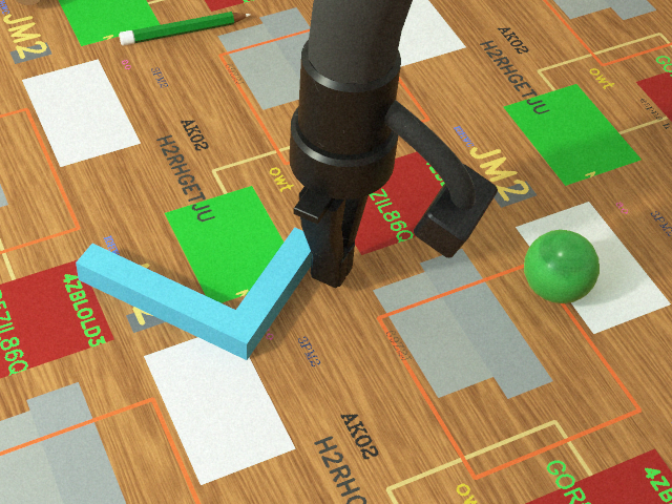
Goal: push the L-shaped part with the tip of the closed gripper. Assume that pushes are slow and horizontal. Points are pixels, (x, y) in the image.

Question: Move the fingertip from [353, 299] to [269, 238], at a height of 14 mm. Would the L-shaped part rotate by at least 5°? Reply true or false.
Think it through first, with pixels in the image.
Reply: In the image, it goes mostly left.
The center of mass is at [210, 293]. Projected to the push's height, it's at [210, 288].
The push's line passes above the center of mass.
Pushing left, above the center of mass, turns it counterclockwise.
Answer: true
